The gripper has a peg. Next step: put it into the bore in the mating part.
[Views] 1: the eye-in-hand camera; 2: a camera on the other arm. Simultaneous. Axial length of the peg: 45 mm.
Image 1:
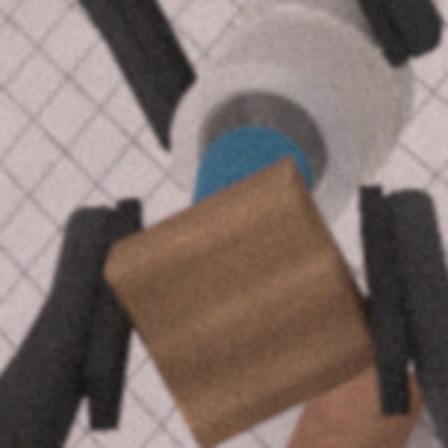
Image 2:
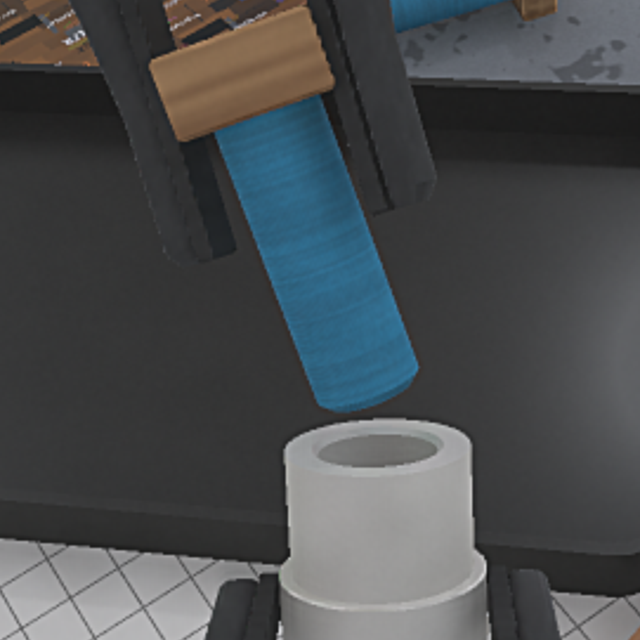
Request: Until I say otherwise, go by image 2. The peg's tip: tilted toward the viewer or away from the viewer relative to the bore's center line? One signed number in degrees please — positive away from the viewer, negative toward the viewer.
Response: 0
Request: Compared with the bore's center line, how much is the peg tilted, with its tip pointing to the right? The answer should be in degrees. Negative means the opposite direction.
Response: 17
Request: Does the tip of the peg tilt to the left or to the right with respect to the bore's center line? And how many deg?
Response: Right, 17°
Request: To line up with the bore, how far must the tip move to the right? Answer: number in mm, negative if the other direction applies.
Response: 0.4
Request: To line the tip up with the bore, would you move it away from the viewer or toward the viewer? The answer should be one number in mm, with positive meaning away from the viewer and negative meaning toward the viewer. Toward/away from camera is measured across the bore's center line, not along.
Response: -0.6
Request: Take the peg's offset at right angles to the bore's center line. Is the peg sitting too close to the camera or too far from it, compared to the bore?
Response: Too far
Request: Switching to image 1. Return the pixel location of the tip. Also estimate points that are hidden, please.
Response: (254, 180)
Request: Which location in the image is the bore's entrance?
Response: (263, 154)
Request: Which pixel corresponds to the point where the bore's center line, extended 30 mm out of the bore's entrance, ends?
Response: (179, 273)
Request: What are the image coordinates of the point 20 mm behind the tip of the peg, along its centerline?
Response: (251, 234)
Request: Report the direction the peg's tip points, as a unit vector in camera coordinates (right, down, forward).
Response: [0.01, -0.12, 0.99]
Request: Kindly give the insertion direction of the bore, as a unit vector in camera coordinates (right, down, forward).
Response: [0.27, -0.26, 0.93]
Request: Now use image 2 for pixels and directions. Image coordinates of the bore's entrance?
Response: (377, 446)
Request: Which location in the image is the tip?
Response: (371, 393)
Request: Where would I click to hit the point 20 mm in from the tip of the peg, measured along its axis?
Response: (312, 235)
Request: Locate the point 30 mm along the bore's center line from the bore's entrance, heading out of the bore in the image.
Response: (366, 192)
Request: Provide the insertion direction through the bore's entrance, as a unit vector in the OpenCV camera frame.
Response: [0.04, 0.98, 0.21]
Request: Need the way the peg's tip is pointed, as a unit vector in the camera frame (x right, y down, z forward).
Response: [0.33, 0.92, 0.21]
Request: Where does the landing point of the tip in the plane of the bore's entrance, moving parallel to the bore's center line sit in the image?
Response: (373, 444)
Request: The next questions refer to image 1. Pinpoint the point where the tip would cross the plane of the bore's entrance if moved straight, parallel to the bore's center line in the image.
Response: (269, 157)
